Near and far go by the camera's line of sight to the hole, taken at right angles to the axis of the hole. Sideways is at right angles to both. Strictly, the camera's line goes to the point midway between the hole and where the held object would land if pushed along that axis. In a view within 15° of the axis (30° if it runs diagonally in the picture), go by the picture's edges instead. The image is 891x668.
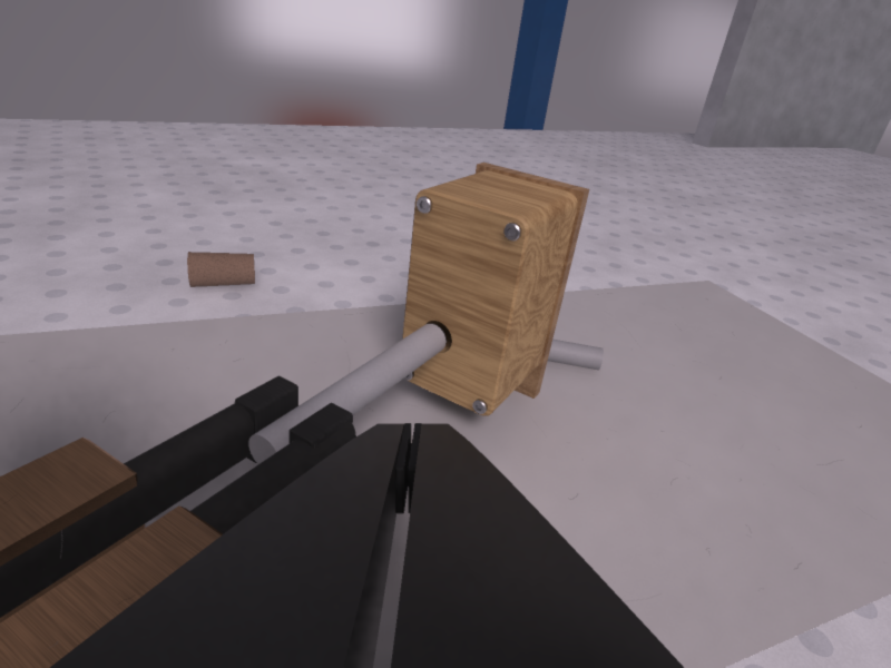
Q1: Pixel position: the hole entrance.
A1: (437, 336)

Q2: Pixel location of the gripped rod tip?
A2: (432, 338)

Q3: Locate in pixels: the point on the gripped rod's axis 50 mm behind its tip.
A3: (353, 392)

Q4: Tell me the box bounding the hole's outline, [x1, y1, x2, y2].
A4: [422, 320, 452, 352]

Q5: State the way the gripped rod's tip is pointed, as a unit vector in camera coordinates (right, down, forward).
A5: [0.52, -0.37, 0.77]

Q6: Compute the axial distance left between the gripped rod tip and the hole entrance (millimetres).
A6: 3.1 mm

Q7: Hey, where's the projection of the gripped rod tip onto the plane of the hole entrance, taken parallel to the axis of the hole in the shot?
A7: (436, 335)

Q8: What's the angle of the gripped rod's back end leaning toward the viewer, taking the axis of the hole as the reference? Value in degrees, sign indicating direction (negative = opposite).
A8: 0

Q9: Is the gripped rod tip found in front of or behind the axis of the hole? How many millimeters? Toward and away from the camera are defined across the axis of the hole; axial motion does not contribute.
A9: In front, 0.5 mm
